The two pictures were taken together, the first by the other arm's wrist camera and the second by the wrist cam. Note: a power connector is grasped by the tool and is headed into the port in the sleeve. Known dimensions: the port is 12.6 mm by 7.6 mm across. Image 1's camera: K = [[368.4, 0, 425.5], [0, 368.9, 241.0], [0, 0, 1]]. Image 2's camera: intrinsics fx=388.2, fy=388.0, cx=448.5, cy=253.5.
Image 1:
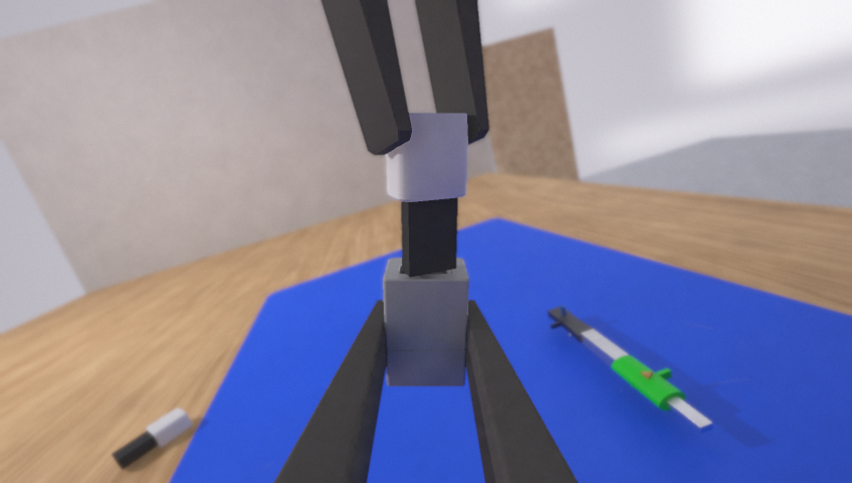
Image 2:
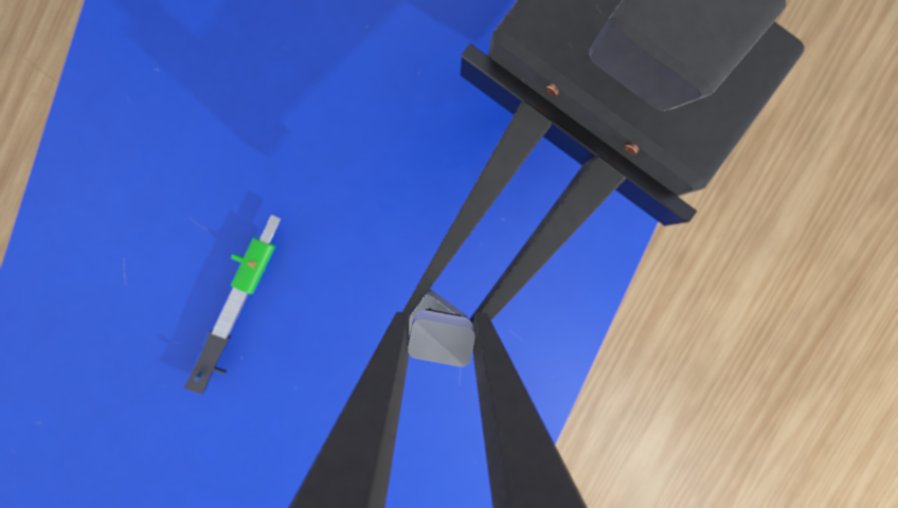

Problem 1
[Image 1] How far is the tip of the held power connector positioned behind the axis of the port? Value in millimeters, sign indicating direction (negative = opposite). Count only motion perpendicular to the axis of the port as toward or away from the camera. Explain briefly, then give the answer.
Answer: Tip at [426, 268], port at [425, 267]
Gap along the axis ≈ 0.8 mm
Pushed straight in, it lands at [426, 271]
Its miss has a component of 3.8 px toward the viewer
Scale that way ≈ 1.55 px/mm
Offset = 3.8 / 1.55 = 2.5 mm
Answer: -2.5
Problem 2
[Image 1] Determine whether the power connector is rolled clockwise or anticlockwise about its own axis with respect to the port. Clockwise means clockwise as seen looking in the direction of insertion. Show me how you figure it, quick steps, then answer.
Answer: Across its tip, its midline runs from [403, 272] to [449, 264]
Matched to the port, that would run from [401, 268] to [452, 268]
So it's rolled about 26° anticlockwise
Answer: Anticlockwise
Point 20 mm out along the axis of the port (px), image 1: [425, 186]
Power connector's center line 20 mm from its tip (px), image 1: [426, 184]
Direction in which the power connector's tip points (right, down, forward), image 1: [0.00, 0.95, 0.30]
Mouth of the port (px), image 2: [437, 328]
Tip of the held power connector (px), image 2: [441, 322]
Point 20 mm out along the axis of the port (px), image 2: [437, 339]
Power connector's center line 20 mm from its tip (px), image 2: [441, 332]
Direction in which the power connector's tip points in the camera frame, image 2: [-0.02, 0.03, 1.00]
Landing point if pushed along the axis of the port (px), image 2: [441, 321]
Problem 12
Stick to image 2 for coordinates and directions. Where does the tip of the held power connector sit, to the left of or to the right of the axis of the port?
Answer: Right
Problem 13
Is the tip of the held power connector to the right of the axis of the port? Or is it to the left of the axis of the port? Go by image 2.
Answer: Right
